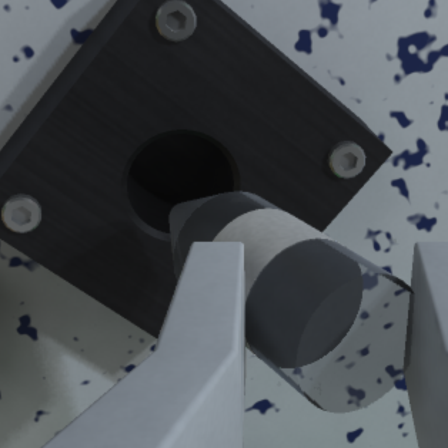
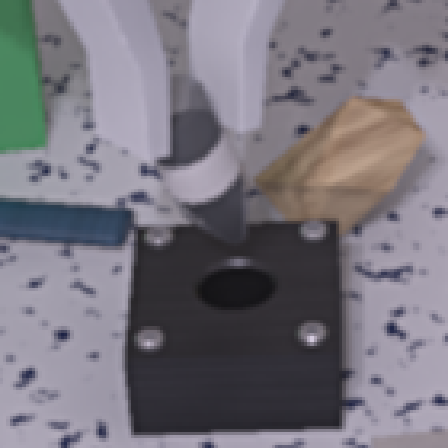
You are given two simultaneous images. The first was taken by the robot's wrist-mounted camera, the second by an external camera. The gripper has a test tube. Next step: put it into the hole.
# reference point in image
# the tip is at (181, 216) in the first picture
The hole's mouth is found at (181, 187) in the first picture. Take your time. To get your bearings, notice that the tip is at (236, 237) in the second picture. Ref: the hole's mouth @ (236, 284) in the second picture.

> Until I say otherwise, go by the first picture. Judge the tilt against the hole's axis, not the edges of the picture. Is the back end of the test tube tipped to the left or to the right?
right

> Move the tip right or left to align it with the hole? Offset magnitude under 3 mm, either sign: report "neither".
neither

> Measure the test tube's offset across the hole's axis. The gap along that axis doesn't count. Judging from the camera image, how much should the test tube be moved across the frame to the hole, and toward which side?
1.0 mm toward the right
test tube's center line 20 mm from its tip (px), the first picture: (251, 266)
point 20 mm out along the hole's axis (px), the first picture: (195, 237)
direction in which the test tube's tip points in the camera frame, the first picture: [-0.51, -0.33, 0.79]
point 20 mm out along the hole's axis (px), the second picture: (229, 208)
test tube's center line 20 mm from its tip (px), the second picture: (205, 177)
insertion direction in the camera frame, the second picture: [0.05, 0.79, 0.62]
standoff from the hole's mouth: 12.1 mm
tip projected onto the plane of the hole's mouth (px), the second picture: (240, 282)
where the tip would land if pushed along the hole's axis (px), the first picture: (174, 187)

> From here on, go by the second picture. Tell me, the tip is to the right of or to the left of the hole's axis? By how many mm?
0.9 mm right

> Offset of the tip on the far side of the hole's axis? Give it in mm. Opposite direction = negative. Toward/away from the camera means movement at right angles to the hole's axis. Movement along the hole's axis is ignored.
+0.6
